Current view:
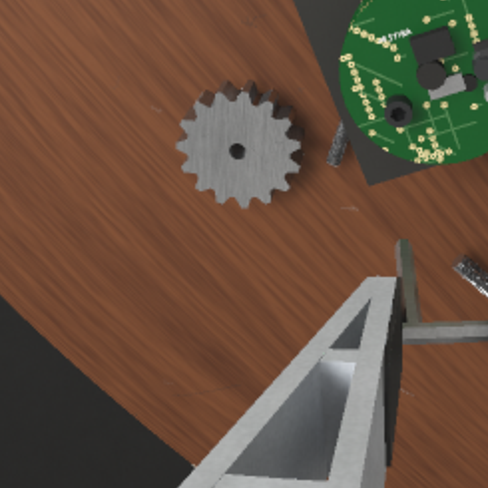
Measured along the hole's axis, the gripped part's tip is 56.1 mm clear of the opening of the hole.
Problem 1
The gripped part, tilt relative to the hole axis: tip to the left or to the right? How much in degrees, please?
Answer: 3° left
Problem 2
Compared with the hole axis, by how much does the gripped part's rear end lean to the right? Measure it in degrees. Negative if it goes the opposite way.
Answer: 3
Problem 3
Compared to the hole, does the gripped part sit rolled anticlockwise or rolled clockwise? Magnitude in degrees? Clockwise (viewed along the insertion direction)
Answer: Hard to tell from this view: probably between 33° clockwise and 5° anticlockwise. I'd look again from closer, or from another side.
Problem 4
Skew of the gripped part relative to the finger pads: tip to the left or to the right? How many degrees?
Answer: 6° left
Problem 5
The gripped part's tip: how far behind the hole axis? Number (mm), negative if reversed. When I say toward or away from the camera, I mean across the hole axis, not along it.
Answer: 5.4
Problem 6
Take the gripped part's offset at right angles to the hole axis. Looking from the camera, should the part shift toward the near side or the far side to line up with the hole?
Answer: Near side
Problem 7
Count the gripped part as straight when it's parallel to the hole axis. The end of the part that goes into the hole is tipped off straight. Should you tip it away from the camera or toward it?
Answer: toward
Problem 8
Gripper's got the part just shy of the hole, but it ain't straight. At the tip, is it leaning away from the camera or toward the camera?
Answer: Away
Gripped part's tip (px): (403, 245)
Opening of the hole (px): (398, 114)
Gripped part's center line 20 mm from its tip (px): (407, 287)
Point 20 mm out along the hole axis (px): (396, 146)
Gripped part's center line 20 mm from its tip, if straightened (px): (402, 303)
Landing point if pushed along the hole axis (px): (406, 133)
